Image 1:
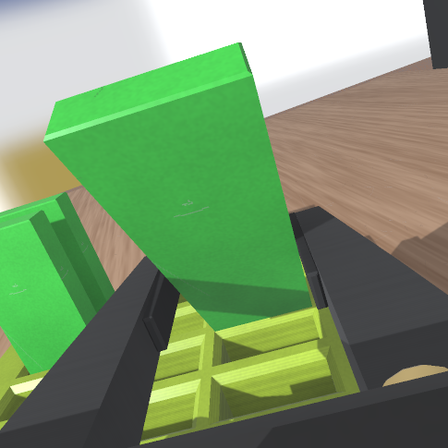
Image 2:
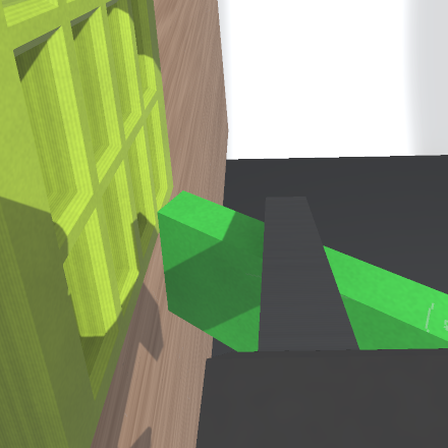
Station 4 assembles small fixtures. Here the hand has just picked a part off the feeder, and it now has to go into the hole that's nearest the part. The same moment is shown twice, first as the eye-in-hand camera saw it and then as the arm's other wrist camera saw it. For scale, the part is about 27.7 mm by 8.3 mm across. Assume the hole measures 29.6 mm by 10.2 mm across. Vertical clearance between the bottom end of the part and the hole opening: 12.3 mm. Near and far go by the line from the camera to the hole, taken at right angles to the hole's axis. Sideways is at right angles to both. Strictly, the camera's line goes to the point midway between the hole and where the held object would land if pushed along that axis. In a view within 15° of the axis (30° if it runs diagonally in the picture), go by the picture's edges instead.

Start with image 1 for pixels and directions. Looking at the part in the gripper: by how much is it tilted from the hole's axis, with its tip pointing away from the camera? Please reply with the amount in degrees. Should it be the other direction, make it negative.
30
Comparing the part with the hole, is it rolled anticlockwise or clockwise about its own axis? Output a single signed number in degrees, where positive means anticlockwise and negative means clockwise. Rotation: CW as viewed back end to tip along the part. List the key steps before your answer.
Across its tip, its midline runs from [215, 317] to [306, 293]
Matched to the hole, that would run from [215, 317] to [306, 293]
So it's rolled about 0°
Answer: 0
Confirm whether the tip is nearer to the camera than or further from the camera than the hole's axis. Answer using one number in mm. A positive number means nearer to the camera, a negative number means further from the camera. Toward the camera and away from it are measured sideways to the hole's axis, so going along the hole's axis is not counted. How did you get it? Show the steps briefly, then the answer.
Image 1: tip at [260, 305], hole at [266, 334]
Image 2: tip at [174, 250], hole at [123, 237]
Let g be the gap along the axis, d the offset away from image 1's camera, and s the offset to the right in image 1
s ≈ 1.1 mm
In image 1 it looks 7.5 mm out along the axis: 0.76 g + 0.65 d = 7.5
In image 2 it looks 2.9 mm across the axis (down is positive): -0.77 d + 0.63 s = 2.9
Solving: g = 12.3 mm, d = -2.9 mm
Answer: 2.9
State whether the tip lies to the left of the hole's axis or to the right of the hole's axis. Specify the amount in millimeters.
right, 1.1 mm
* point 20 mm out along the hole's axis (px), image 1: [246, 278]
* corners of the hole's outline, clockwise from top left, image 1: [220, 334], [310, 310], [318, 333], [218, 359]
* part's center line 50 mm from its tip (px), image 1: [205, 202]
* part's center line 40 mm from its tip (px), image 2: [342, 333]
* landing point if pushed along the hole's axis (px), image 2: [120, 251]
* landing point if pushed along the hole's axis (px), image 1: [272, 339]
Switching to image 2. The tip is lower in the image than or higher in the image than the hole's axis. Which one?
lower
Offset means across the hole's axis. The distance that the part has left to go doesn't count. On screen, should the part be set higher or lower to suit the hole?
higher
